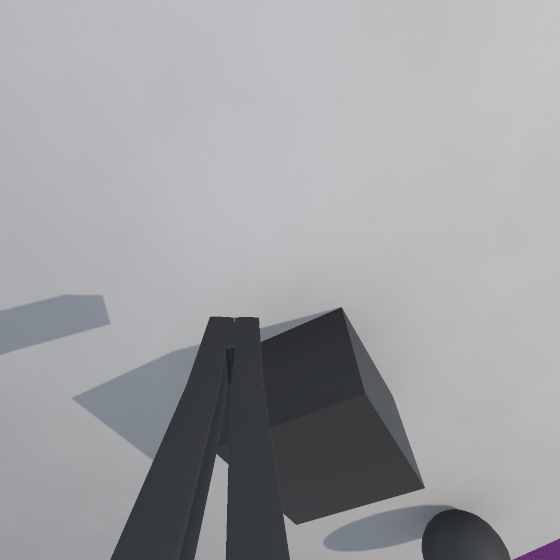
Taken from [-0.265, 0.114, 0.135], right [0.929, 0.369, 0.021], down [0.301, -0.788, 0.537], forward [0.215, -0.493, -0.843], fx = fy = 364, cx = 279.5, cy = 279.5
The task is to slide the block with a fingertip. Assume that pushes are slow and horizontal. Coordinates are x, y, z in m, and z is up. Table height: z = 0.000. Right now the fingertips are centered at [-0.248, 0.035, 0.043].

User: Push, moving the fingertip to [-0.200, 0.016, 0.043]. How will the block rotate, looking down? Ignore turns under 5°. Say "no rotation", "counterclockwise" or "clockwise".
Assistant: clockwise
